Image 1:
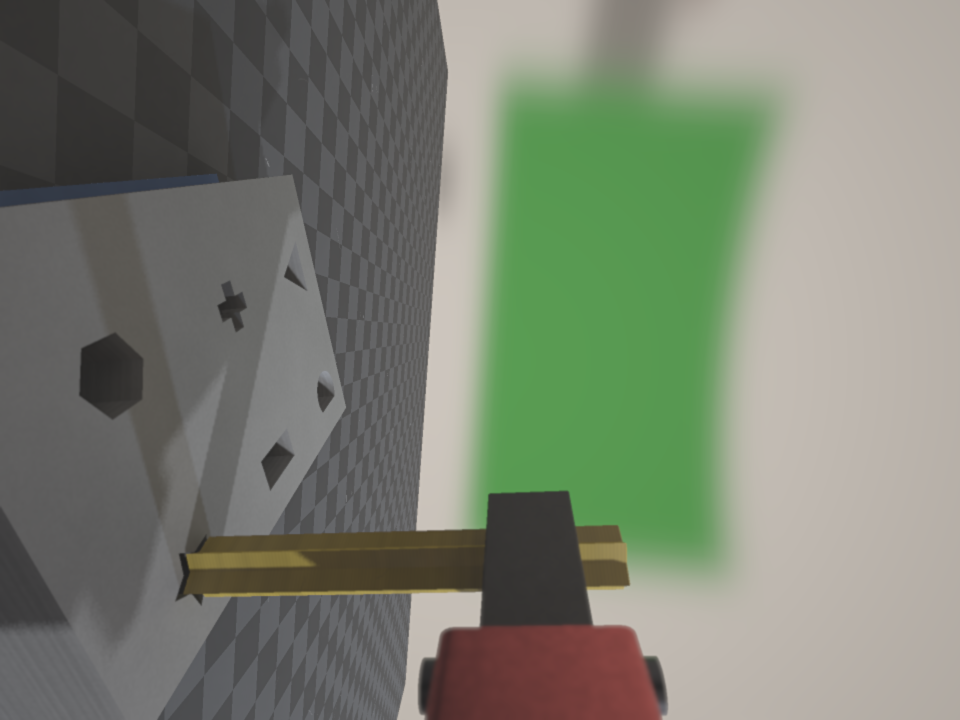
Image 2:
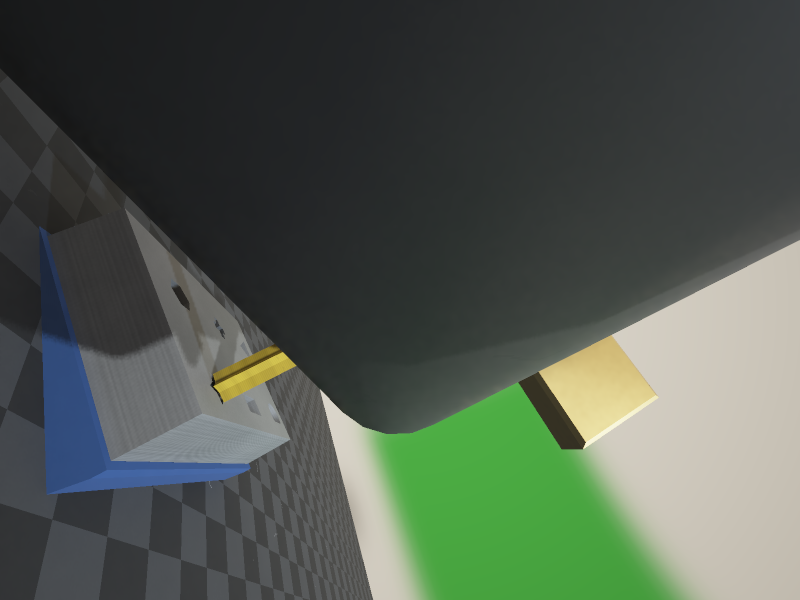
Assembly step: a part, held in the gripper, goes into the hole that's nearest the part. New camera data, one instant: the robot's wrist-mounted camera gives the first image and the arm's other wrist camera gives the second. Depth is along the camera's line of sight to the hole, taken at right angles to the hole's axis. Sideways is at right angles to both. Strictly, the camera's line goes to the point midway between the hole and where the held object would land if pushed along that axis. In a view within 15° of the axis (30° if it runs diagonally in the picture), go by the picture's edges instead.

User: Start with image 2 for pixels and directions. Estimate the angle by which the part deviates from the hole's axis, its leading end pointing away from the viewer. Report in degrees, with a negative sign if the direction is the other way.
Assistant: 1
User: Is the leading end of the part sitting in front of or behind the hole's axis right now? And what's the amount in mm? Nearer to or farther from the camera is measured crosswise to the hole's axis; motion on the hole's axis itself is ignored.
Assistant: Behind, 1 mm
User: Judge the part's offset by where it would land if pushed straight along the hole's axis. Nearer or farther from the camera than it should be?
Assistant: farther
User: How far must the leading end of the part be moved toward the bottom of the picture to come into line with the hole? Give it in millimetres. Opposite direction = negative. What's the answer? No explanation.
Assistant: 0
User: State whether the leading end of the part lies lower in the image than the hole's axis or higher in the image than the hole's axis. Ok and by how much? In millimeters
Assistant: 0 mm
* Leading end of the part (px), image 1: x=200, y=568
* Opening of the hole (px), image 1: x=196, y=571
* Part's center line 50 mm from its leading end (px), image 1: x=456, y=562
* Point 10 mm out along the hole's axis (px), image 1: x=246, y=569
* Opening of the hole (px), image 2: x=218, y=388
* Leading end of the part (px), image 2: x=219, y=389
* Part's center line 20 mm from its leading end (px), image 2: x=273, y=362
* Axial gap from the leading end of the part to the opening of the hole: 0 mm
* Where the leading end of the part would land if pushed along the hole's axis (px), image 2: x=219, y=389
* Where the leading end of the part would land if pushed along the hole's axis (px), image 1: x=199, y=568
